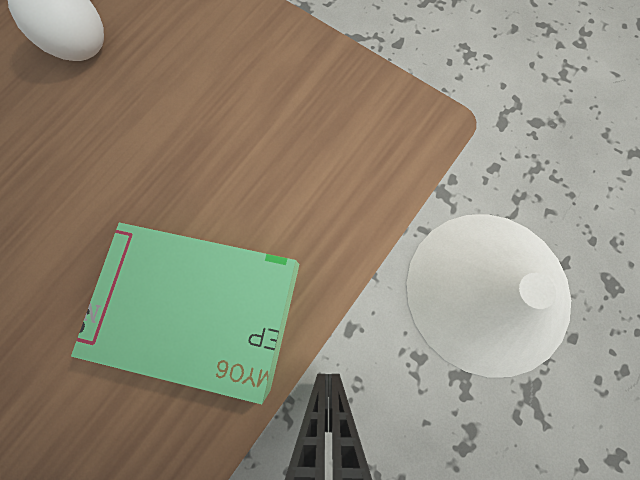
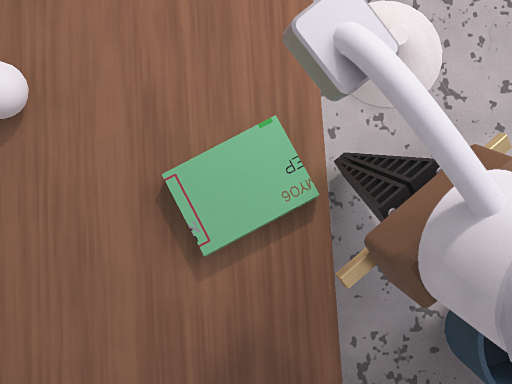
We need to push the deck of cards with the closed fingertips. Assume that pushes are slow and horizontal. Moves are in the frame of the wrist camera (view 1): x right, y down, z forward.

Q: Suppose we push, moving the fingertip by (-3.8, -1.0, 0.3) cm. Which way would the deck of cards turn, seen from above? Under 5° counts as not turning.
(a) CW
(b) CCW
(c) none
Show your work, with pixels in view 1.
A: The push goes from (328, 385) to (242, 359).
In view 1, it goes mostly left.
The center of mass is at (194, 306).
The push's line passes below the center of mass.
Pushing left, below the center of mass, turns it clockwise.
Answer: a
